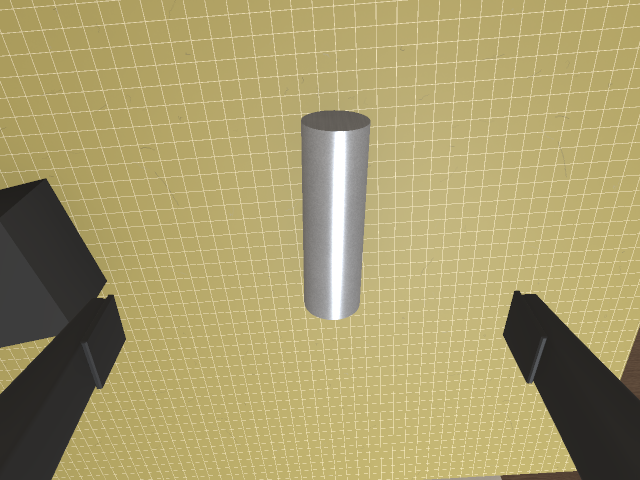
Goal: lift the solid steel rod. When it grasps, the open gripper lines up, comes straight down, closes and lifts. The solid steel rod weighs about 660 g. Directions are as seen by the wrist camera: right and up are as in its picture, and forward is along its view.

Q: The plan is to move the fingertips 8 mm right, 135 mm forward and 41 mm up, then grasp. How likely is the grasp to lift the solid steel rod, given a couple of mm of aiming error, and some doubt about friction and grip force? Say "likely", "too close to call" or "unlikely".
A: likely
